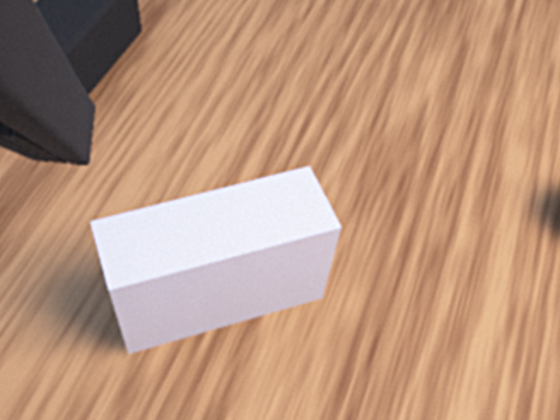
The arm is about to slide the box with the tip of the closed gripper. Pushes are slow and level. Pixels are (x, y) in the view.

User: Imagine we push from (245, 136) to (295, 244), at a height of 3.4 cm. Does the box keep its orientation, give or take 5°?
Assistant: No
